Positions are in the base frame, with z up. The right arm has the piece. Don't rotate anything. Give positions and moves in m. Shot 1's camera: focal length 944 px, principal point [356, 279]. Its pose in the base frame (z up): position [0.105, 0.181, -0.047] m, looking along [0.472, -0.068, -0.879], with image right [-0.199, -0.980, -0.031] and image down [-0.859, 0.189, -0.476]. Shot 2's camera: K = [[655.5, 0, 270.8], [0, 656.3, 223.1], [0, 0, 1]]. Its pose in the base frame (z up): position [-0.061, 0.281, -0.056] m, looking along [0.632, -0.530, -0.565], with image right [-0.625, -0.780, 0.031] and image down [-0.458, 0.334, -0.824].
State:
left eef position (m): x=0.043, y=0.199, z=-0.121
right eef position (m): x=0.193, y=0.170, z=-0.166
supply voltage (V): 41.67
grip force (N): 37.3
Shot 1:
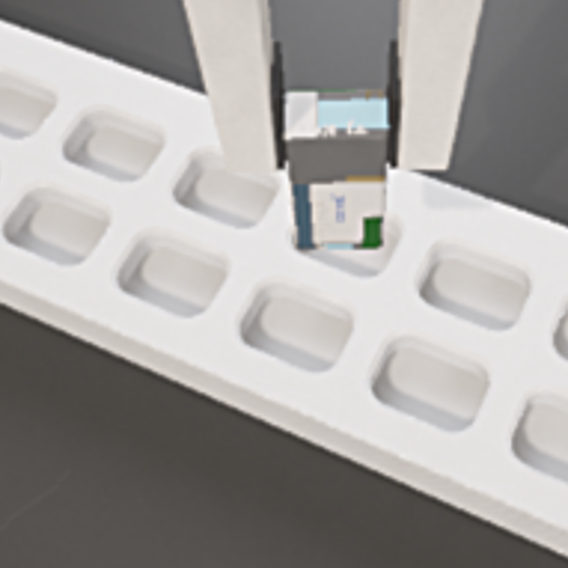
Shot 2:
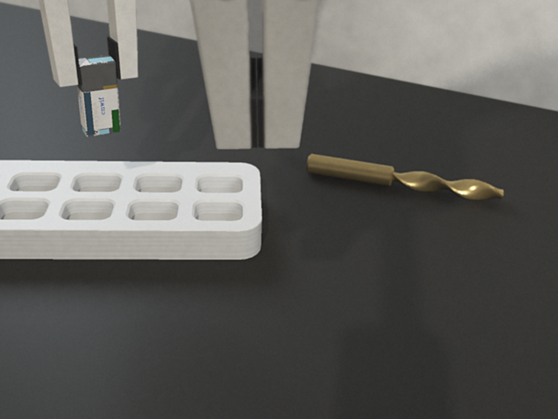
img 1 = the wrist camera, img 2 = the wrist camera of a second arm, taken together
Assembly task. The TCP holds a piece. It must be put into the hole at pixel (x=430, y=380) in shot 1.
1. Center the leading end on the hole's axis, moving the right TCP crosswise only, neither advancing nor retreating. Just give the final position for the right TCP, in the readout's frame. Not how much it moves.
x=0.177, y=0.156, z=-0.166
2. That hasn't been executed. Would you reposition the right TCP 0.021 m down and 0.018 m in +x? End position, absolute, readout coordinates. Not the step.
x=0.211, y=0.170, z=-0.187
